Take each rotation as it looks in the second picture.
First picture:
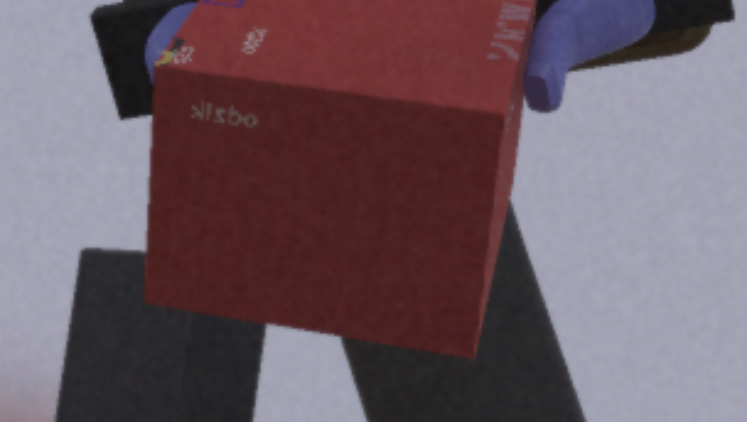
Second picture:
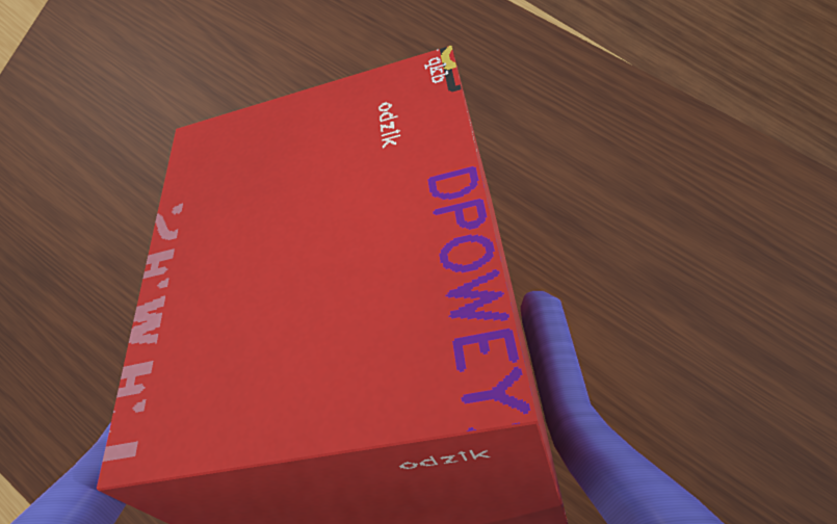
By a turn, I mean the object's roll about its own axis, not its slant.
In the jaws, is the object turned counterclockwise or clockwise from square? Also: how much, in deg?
18 deg counterclockwise
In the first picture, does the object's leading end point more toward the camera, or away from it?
Toward
